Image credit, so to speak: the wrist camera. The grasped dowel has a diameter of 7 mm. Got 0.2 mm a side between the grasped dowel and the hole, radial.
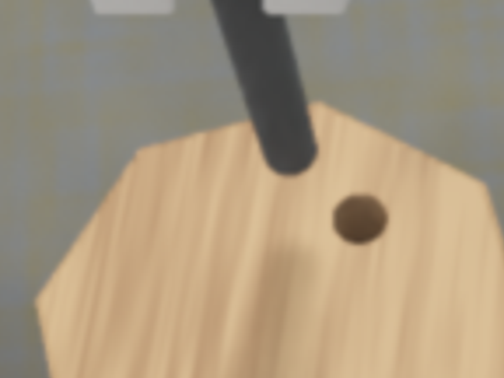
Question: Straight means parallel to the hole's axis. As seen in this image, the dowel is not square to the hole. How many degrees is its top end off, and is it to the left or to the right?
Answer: 2 degrees, to the left
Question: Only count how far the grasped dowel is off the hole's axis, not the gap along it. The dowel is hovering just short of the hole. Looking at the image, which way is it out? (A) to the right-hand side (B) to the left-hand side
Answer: B
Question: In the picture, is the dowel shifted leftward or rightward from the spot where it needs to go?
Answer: It's shifted leftward.
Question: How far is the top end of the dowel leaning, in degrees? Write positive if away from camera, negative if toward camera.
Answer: -5°
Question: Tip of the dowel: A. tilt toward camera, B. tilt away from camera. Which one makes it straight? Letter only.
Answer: A
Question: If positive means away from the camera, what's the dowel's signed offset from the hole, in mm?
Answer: +3 mm
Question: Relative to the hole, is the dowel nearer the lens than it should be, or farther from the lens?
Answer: Farther
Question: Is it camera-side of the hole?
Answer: No.
